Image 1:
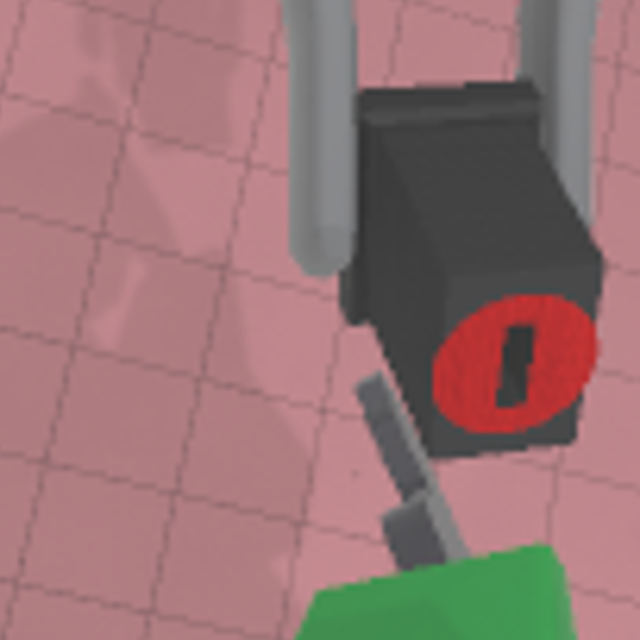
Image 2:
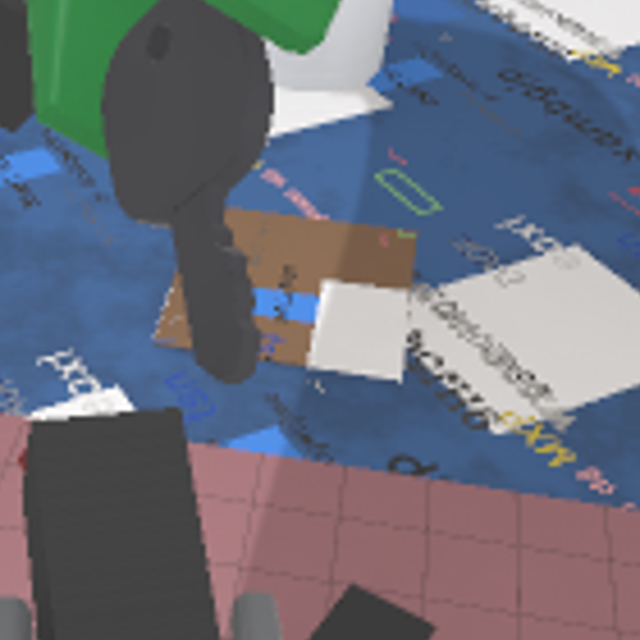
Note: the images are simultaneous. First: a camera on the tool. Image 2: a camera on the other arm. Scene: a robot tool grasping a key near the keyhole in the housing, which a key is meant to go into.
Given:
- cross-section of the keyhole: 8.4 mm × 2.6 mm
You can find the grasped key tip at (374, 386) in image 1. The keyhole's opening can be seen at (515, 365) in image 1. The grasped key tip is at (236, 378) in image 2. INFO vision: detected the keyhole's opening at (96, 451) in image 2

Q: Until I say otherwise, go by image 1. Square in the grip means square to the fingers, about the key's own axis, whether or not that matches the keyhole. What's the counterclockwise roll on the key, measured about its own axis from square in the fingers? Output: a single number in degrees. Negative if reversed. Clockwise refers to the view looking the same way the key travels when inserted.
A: 0

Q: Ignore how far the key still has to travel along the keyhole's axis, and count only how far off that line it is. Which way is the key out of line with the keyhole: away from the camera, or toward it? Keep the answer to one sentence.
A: It is out of line toward the camera.

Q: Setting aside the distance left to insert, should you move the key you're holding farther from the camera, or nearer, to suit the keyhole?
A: Farther

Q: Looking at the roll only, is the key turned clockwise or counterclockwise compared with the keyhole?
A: Counterclockwise

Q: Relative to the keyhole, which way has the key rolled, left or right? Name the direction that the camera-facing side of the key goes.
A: Left
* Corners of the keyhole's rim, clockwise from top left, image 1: (505, 325), (537, 321), (525, 404), (494, 408)
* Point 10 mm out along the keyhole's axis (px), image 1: (556, 449)
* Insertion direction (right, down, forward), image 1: [-0.34, -0.73, 0.59]
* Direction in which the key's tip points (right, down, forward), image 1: [-0.34, -0.73, 0.59]
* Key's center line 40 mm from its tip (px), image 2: (165, 15)
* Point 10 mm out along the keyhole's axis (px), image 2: (82, 347)
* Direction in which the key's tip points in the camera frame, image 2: [0.13, 0.85, -0.51]
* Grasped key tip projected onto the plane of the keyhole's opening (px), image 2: (245, 424)
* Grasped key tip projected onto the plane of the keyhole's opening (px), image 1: (359, 350)

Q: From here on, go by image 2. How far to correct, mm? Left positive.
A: 13.3 mm

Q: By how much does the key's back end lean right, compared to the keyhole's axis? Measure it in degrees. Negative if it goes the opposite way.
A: 0
